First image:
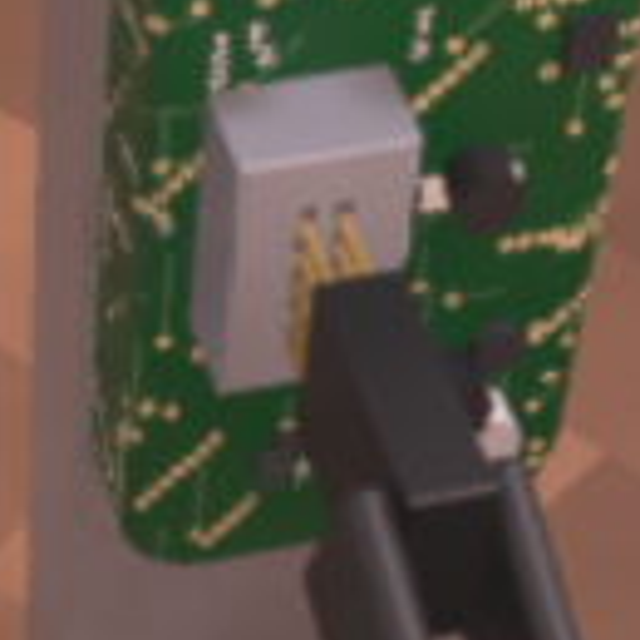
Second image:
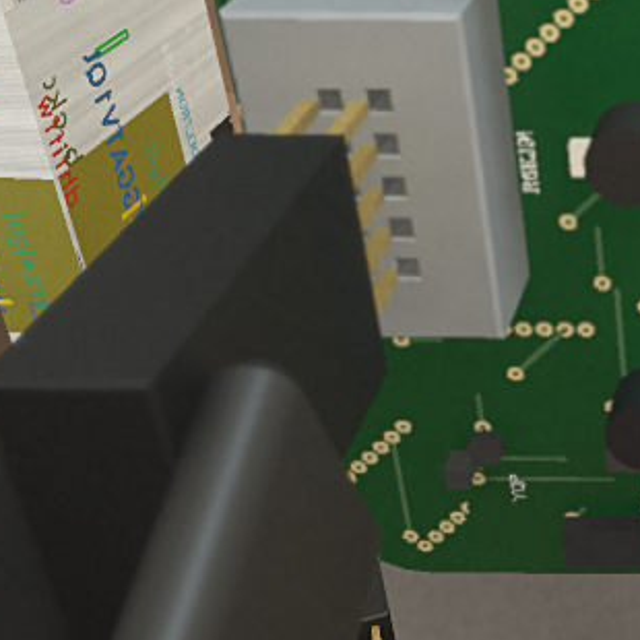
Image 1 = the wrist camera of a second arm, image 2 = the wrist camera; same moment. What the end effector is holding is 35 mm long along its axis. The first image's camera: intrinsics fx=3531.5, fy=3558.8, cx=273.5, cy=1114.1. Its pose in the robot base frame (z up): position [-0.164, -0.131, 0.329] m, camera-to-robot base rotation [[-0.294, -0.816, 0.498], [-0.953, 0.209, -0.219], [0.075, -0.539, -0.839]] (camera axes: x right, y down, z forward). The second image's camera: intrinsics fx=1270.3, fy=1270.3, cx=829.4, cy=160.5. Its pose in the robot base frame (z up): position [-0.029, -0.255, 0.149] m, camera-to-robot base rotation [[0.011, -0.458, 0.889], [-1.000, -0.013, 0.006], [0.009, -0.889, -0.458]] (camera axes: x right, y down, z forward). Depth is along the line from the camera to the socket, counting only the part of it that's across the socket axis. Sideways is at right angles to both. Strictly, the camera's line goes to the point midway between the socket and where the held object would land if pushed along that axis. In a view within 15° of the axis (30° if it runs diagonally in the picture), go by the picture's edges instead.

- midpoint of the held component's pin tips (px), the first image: (315, 281)
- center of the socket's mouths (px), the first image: (318, 272)
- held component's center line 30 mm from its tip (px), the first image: (424, 529)
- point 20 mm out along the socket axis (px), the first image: (389, 433)
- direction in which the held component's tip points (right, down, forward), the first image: [-0.30, -0.81, 0.50]
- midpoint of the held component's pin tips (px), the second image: (352, 193)
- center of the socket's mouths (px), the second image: (369, 188)
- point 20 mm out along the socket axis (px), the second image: (261, 347)
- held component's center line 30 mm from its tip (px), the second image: (158, 472)
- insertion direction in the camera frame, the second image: [0.00, -0.46, 0.89]
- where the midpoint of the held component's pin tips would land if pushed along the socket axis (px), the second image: (358, 185)
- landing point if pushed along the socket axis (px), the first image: (311, 271)
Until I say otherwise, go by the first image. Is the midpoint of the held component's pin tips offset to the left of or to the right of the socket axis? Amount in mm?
left, 0.6 mm
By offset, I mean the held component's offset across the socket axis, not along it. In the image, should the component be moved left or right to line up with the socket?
Right
